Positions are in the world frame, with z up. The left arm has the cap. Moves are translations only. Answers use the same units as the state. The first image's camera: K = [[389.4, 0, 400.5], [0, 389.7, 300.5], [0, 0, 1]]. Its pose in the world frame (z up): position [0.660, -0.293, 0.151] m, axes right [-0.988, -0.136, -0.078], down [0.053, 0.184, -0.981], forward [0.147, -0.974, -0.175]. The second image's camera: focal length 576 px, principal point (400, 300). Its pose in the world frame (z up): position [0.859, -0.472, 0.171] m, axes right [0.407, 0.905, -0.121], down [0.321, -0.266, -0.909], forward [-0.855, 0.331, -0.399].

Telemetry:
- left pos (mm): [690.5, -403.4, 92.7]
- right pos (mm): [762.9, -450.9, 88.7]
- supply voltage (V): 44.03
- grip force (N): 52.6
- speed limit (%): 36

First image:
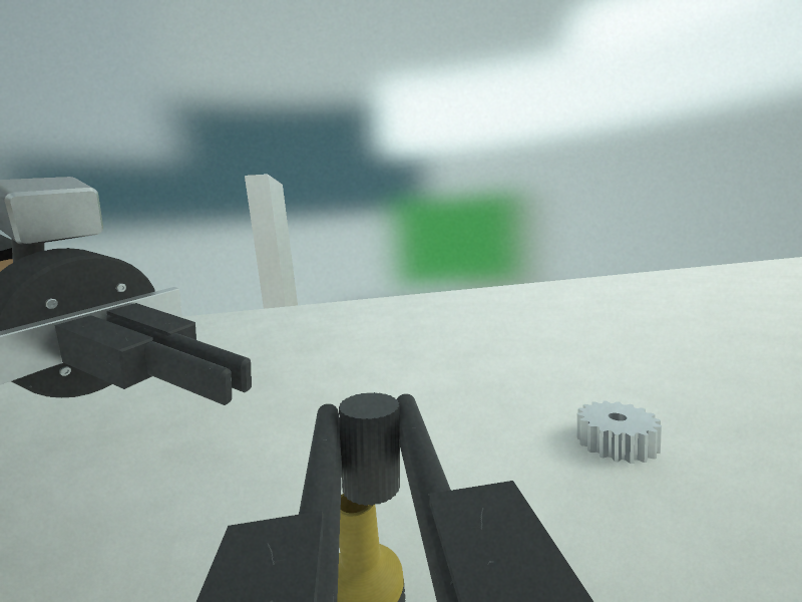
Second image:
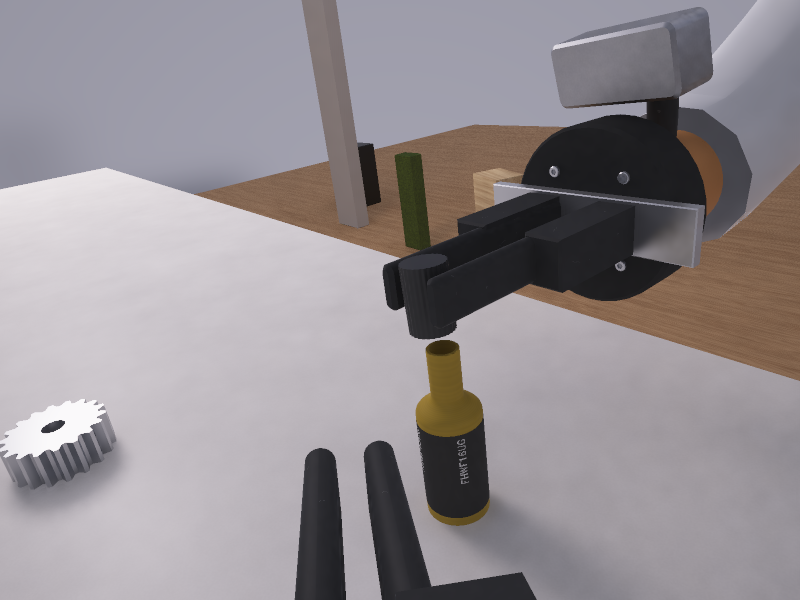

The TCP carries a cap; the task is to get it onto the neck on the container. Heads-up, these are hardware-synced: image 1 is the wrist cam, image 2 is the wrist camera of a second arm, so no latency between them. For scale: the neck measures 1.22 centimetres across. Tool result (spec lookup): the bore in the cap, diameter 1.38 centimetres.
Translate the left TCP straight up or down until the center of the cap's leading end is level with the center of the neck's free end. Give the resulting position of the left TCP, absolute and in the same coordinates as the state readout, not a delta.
[690.5, -403.4, 87.4]

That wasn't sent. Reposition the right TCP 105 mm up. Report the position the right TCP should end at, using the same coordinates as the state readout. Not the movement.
[762.9, -450.9, 193.7]
